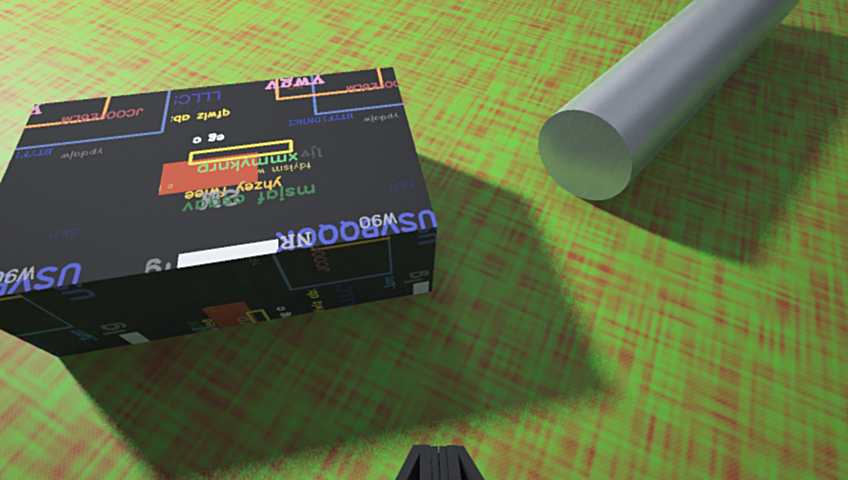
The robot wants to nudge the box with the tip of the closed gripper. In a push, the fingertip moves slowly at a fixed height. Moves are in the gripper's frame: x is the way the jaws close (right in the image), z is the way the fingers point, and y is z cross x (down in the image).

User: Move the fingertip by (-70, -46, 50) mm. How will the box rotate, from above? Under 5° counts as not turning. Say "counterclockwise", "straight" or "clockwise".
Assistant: clockwise

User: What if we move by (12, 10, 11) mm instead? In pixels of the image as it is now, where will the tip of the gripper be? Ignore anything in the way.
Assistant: (481, 464)
